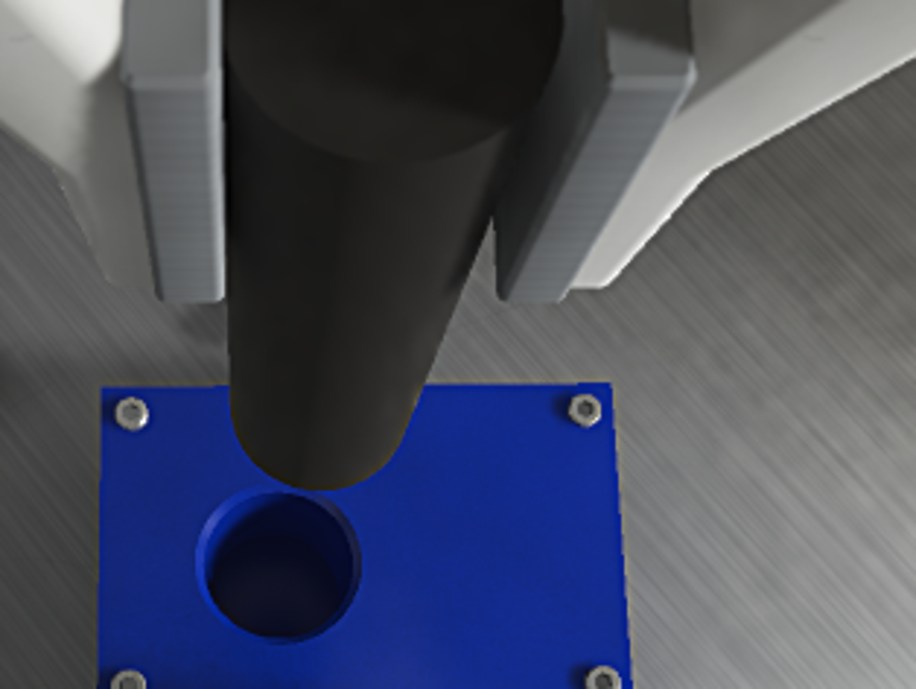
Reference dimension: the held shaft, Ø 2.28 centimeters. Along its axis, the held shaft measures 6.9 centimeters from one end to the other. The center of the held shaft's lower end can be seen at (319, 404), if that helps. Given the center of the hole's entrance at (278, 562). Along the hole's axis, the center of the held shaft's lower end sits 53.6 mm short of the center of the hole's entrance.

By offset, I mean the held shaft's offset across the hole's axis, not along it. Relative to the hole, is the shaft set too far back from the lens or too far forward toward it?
Too far back from the lens, 7.9 mm.
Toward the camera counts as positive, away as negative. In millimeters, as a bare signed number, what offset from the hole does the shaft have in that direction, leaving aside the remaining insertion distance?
-7.9
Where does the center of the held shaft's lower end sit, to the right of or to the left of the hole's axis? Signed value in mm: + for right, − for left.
2.3
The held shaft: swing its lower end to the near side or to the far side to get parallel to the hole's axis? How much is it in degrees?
0°
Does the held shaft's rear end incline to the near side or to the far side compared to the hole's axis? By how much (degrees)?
0°
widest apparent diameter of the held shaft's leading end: 179 px
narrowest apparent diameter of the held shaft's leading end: 168 px
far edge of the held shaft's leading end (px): (332, 322)
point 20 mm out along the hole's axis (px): (282, 531)
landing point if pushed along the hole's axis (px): (298, 521)
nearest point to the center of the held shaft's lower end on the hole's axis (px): (292, 460)
